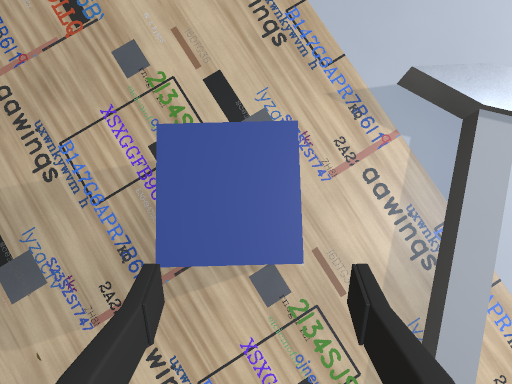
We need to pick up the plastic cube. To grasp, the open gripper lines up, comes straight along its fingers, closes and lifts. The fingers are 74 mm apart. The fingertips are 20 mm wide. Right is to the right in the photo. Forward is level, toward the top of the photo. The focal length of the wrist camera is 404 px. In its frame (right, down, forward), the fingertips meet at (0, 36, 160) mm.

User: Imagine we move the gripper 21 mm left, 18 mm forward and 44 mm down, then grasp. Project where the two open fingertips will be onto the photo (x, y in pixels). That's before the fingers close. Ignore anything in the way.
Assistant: (141, 238) and (287, 239)

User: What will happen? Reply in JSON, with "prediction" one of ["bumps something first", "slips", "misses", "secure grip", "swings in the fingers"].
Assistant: {"prediction": "bumps something first"}
